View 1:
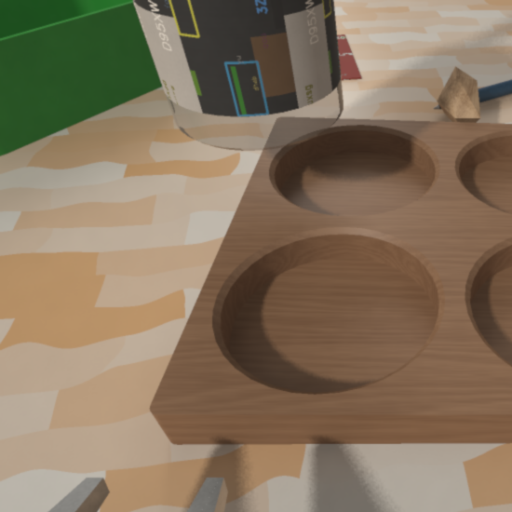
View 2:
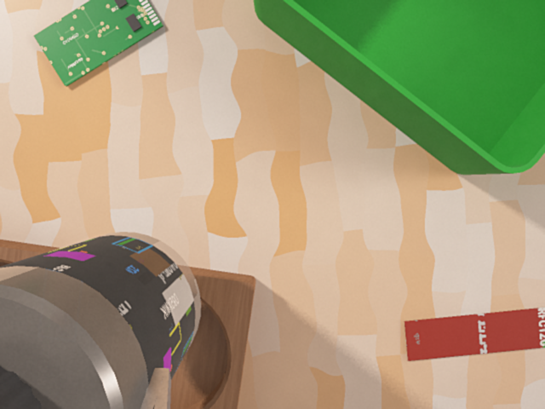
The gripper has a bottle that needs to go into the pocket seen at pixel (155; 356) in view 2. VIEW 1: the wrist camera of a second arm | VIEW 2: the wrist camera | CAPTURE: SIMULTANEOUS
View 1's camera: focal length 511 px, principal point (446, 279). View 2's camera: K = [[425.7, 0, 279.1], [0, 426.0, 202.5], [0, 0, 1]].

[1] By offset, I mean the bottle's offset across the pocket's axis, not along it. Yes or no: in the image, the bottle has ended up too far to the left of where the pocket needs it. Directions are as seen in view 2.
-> Yes
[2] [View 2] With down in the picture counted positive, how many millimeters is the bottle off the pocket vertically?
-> -36 mm
